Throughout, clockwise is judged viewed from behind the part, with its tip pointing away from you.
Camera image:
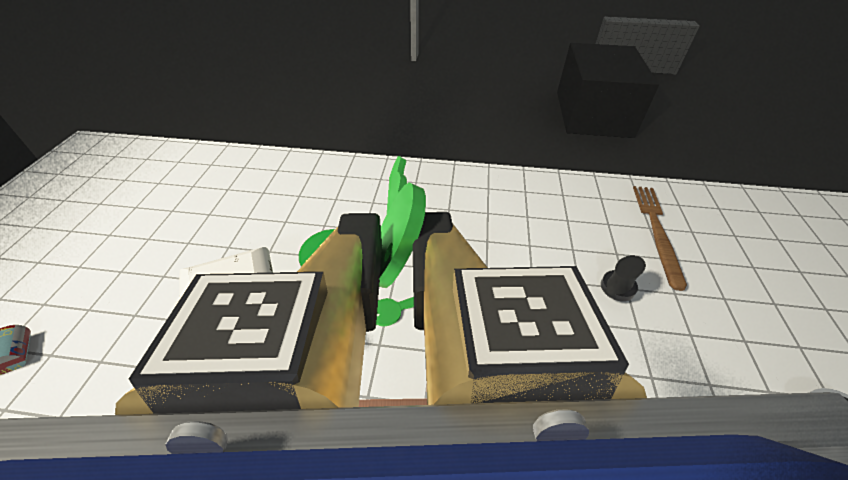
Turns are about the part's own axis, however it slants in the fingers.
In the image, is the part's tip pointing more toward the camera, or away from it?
Away

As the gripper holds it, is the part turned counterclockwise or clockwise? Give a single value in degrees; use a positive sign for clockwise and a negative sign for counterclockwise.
28
